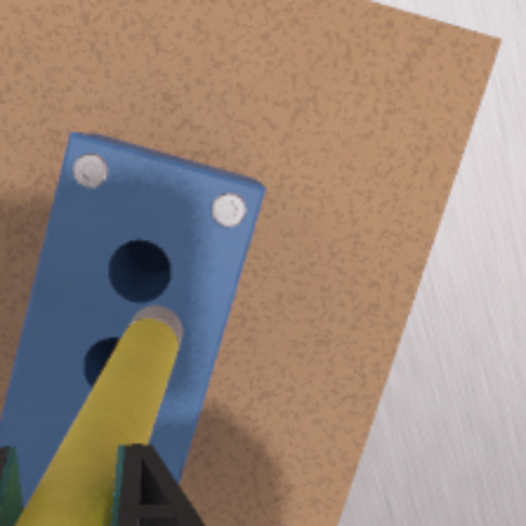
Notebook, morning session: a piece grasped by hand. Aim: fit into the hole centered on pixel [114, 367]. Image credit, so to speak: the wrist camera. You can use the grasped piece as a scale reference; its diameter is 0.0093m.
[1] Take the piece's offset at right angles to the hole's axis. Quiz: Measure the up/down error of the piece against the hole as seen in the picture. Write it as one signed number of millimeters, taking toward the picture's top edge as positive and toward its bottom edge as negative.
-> +9.5 mm
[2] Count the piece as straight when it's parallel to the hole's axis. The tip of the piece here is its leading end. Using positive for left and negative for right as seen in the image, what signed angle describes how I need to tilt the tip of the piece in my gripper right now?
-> 3°
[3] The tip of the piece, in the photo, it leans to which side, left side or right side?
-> right
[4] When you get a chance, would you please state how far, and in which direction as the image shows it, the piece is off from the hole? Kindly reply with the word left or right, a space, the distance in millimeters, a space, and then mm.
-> right 8.8 mm
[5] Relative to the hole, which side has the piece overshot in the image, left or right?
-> Right
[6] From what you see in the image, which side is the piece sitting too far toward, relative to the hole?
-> The right
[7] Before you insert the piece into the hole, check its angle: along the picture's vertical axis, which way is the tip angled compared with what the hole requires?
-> Up
